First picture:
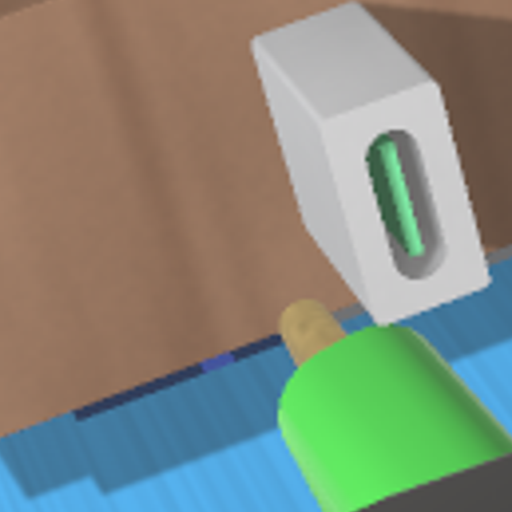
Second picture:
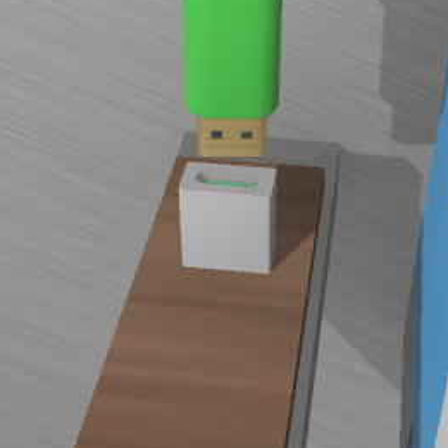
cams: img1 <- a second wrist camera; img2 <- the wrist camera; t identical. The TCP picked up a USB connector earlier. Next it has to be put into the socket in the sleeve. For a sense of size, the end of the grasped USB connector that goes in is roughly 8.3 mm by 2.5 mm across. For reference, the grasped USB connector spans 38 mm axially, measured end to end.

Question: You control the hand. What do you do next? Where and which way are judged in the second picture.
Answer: Tilt the USB connector's rear end 2° closer to the camera, pivoting on its tip. Twist it 9° clockwise, as seen from its rear end. Move the USB connector 8.0 mm farther from the camera. Then slide it straight in.
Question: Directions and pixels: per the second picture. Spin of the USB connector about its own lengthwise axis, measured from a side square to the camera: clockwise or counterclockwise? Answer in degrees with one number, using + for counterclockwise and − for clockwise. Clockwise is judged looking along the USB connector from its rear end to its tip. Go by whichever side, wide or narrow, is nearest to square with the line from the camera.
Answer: 0
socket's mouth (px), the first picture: (406, 205)
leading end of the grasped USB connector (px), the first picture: (326, 367)
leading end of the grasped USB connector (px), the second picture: (231, 153)
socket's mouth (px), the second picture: (228, 178)
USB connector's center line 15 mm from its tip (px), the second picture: (232, 41)
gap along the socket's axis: 9.4 mm
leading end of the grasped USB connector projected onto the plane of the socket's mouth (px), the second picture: (232, 215)
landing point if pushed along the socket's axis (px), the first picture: (273, 289)
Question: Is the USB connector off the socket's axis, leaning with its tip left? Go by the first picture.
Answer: yes
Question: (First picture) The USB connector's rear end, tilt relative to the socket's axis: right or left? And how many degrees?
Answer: right, 3°
